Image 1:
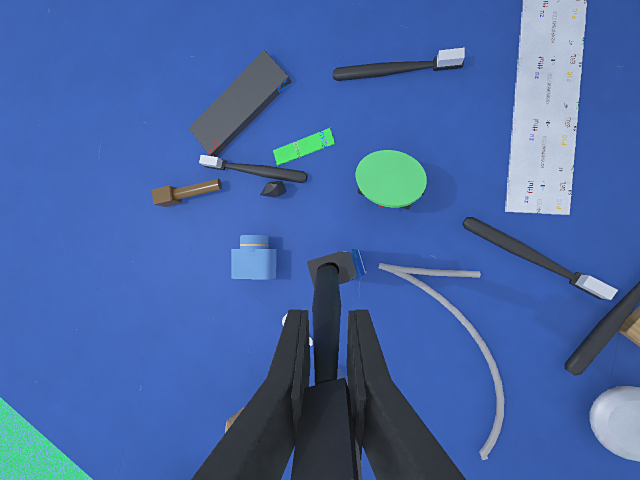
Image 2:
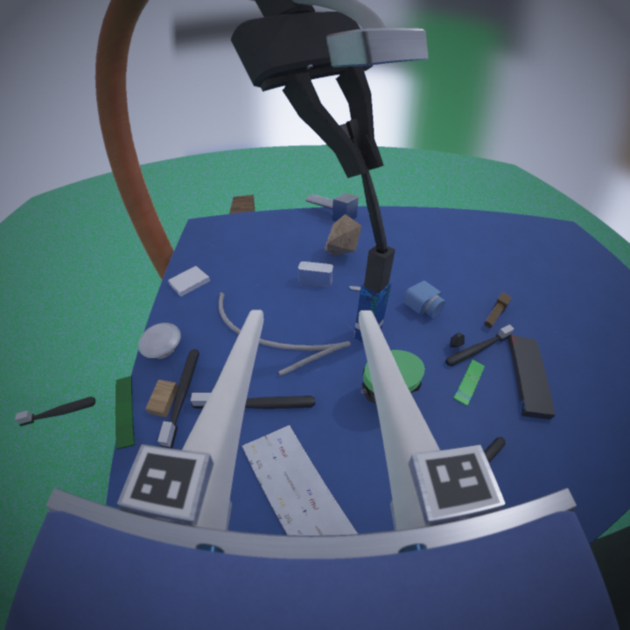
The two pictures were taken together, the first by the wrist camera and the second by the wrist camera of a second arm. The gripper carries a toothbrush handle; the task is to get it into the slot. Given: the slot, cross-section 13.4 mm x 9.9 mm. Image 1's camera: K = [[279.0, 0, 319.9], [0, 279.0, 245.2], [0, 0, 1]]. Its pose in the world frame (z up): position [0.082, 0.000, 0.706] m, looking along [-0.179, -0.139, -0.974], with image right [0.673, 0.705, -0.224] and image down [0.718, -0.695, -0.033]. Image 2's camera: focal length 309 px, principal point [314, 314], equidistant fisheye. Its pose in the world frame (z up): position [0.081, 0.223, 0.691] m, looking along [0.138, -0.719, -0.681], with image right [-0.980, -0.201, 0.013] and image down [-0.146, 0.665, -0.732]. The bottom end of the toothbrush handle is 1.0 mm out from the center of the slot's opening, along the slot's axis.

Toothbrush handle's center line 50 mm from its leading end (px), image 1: [326, 309]
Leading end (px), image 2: [382, 249]
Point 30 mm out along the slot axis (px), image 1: [315, 274]
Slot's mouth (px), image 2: [382, 250]
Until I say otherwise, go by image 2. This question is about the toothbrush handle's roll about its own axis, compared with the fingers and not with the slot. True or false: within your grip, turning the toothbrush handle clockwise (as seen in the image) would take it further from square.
False
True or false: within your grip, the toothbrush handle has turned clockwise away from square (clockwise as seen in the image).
False
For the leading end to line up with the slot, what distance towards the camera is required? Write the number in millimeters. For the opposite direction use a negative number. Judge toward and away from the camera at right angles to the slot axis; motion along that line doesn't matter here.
0
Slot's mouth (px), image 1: [328, 271]
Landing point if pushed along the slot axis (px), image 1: [327, 271]
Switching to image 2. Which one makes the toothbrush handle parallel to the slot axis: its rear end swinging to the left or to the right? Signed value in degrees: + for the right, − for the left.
18
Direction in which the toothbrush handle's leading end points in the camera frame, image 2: [0.29, 0.76, 0.58]
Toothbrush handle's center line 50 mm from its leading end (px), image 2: [371, 199]
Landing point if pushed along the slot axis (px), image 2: [382, 250]
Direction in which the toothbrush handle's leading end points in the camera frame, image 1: [0.03, -0.21, 0.98]
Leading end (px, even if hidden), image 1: [327, 271]
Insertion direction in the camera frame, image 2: [-0.01, 0.73, 0.68]
